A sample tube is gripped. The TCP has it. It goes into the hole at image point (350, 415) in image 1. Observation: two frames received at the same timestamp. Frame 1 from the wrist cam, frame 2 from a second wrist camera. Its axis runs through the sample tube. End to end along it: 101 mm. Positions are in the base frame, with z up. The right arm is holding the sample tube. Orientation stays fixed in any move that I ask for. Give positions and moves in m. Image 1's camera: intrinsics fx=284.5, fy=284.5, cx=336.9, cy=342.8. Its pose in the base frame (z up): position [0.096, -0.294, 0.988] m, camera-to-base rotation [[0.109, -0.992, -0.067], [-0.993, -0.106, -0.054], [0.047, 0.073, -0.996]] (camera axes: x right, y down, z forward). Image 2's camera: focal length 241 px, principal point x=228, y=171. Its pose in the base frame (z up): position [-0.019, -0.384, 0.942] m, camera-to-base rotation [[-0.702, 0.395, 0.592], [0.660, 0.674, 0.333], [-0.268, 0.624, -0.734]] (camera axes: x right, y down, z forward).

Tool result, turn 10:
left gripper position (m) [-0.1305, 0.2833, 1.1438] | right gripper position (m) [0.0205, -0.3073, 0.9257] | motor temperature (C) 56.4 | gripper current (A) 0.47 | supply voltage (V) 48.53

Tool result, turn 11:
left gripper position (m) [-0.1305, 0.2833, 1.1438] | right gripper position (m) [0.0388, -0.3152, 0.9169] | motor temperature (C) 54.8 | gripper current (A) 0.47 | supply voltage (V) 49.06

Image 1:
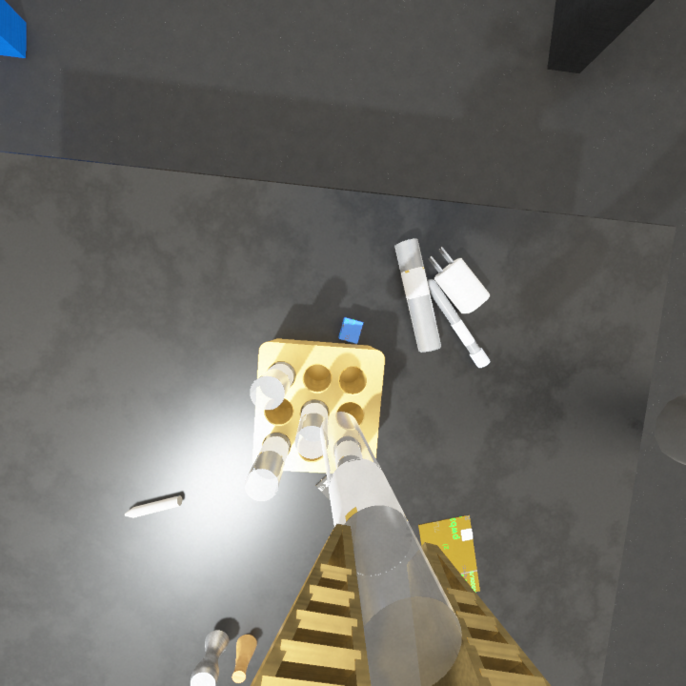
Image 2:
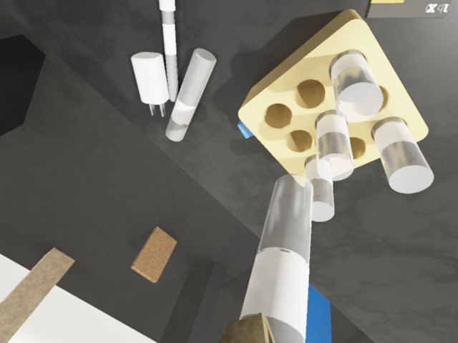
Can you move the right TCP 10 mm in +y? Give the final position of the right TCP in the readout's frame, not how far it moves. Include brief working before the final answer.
Now at [0.0388, -0.3152, 0.9169]
Move by [0.0000, 0.0100, 0.0000]
x: 0.0388 + 0.0000 = 0.0388
y: -0.3152 + 0.0100 = -0.3052
z: 0.9169 + 0.0000 = 0.9169
Answer: [0.0388, -0.3052, 0.9169]

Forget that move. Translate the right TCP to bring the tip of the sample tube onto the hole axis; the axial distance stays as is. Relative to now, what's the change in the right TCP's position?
[-0.0170, -0.0152, 0.0000]

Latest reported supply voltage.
49.06 V
